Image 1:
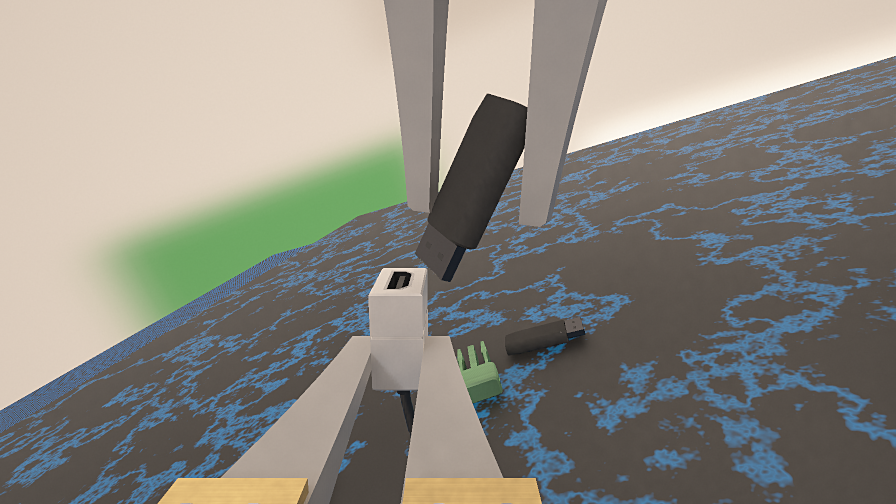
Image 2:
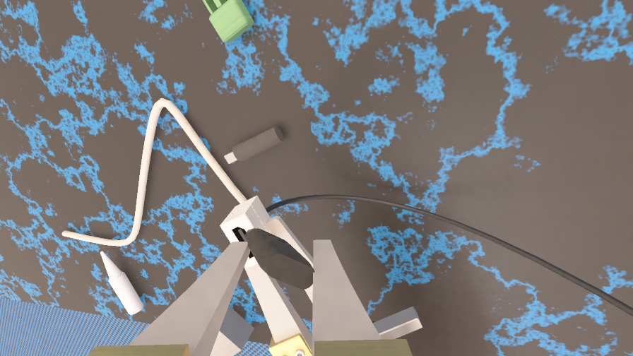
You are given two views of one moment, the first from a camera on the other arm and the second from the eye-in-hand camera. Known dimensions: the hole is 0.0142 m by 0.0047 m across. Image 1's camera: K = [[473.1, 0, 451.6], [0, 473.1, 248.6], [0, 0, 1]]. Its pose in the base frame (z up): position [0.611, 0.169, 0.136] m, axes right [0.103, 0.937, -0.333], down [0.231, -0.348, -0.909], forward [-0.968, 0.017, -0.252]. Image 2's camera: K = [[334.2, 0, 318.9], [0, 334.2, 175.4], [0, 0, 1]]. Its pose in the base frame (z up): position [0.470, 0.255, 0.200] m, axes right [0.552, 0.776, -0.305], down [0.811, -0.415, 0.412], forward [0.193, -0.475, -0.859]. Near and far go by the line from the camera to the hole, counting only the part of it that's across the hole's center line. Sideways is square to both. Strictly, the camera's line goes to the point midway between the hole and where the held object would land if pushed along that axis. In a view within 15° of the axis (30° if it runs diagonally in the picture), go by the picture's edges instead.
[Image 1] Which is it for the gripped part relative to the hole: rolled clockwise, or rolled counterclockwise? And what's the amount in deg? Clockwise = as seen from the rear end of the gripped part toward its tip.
Counterclockwise, 32 degrees
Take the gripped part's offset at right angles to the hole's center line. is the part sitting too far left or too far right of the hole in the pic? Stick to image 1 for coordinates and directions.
too far right
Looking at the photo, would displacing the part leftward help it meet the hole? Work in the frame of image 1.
Yes
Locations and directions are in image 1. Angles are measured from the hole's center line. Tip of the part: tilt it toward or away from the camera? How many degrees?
Toward, 2°
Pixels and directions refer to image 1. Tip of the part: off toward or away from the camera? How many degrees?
Away, 2°
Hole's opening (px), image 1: [400, 279]
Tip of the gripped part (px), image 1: [434, 268]
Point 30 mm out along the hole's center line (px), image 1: [397, 153]
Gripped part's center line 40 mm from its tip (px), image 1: [508, 109]
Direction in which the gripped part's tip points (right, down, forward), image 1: [-0.41, 0.88, 0.22]
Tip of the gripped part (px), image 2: [263, 238]
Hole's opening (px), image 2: [245, 241]
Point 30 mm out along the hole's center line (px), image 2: [222, 283]
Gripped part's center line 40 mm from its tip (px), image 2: [289, 270]
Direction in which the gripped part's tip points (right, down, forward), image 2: [-0.34, -0.05, 0.94]
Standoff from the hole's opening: 3.0 mm
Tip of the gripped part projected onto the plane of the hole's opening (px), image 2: [264, 234]
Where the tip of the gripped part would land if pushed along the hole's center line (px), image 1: [434, 280]
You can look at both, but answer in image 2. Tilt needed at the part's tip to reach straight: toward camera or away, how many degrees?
Toward, 20°
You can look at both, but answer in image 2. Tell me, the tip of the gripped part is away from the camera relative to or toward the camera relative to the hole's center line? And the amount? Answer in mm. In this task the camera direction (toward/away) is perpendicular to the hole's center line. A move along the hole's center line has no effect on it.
Toward, 6.3 mm
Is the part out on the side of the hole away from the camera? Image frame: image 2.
No
